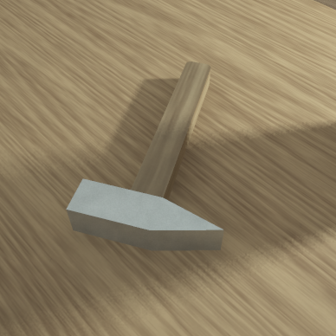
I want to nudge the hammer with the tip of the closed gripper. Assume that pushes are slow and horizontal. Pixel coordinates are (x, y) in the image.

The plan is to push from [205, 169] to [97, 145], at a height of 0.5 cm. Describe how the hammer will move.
It slides, and turns counterclockwise by about 55° (seen from above).
